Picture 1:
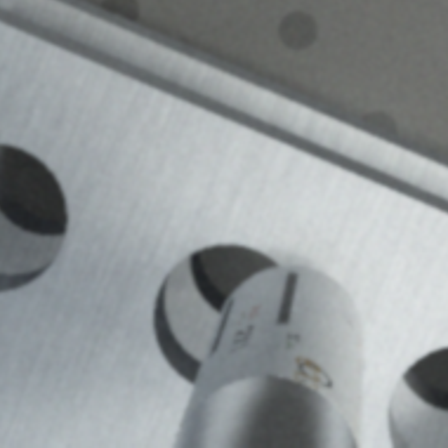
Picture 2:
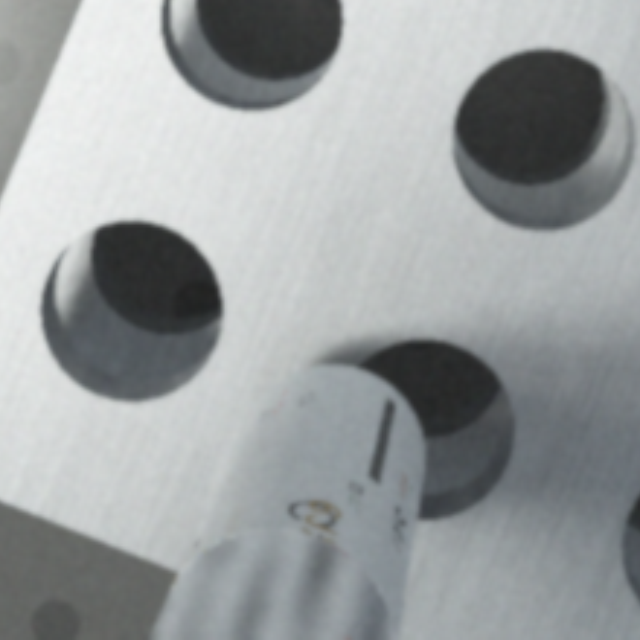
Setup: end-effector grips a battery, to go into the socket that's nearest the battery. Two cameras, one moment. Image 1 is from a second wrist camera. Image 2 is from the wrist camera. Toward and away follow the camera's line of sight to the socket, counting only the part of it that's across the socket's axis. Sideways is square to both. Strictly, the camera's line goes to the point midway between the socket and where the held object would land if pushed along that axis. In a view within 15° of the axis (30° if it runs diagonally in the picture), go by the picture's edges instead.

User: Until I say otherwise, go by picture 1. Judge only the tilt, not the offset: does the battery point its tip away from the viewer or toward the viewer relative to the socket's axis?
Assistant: Away

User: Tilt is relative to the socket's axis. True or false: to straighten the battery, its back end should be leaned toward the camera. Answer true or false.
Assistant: false

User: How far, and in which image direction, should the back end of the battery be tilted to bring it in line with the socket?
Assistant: 2.7° to the left

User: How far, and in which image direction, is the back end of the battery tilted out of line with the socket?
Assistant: 2.7° to the right
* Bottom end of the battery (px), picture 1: (289, 340)
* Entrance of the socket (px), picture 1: (227, 318)
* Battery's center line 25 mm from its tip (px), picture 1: (272, 433)
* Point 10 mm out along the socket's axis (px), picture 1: (212, 351)
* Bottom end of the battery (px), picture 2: (334, 452)
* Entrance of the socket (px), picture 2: (423, 429)
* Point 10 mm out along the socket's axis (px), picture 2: (422, 469)
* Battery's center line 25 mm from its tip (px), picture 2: (294, 585)
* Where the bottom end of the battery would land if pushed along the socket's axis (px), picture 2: (338, 429)
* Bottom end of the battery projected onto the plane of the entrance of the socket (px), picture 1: (295, 320)

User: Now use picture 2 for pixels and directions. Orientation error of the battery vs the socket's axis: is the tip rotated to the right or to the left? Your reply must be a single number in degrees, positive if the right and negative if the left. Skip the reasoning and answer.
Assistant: 3.5
